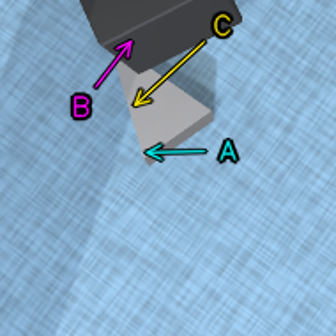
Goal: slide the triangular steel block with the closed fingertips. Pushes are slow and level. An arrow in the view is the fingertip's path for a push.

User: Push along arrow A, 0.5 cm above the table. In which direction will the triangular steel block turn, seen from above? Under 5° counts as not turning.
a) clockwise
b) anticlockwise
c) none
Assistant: a
